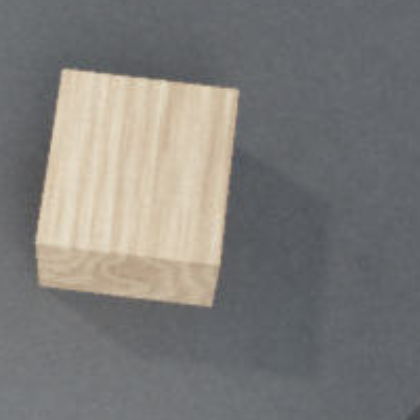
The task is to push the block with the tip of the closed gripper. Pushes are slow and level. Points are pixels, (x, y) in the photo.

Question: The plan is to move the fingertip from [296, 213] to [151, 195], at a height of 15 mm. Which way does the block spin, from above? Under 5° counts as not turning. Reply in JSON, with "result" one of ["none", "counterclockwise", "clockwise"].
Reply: {"result": "none"}
